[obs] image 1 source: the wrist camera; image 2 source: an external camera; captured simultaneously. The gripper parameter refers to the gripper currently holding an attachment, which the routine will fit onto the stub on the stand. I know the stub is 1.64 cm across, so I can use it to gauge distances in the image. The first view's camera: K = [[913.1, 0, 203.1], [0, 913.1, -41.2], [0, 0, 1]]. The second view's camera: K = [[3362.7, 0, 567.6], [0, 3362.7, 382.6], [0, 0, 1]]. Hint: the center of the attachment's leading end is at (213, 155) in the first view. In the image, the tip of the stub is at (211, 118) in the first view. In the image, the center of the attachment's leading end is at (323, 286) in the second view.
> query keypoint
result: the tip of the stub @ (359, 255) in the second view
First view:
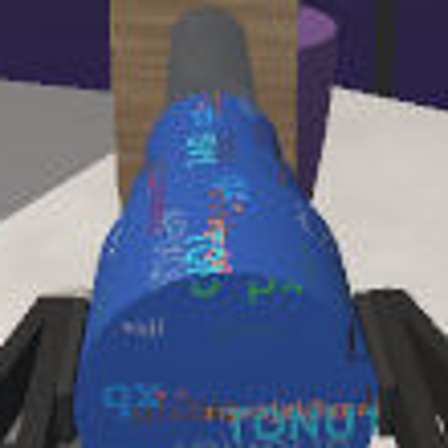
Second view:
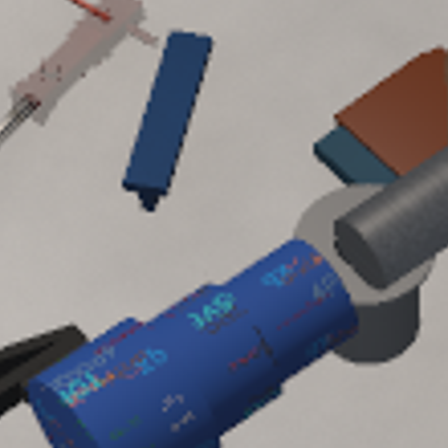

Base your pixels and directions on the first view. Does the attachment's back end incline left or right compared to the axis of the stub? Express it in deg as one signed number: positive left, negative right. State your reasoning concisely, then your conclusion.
Leading end at (213, 155)
50 mm back along its center line: (223, 356)
If it were straight, that would be at (223, 363)
The difference has a component of 0.4 px right
At about 9.09 px/mm, that's 0.4 / 9.09 = 0.0 mm
Its back end leans asin(0.0 / 50) = 0° that way
Answer: 0

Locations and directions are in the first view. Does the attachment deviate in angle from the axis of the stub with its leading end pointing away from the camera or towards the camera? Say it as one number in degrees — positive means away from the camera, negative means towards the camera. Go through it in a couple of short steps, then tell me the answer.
Leading end at (213, 155)
50 mm back along its center line: (223, 356)
If it were straight, that would be at (223, 363)
The difference has a component of 7.0 px towards the camera
At about 7.79 px/mm, that's 7.0 / 7.79 = 0.9 mm
Its back end leans asin(0.9 / 50) = 1° that way, so its leading end points away from the camera
Answer: 1
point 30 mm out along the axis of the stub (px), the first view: (216, 208)
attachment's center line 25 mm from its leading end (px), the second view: (219, 355)
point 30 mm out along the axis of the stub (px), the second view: (234, 339)
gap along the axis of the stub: 8.9 mm
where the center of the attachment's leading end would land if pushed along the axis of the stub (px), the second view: (360, 262)
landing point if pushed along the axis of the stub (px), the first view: (211, 131)

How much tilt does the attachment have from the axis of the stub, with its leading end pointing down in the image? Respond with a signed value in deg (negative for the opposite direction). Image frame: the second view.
0
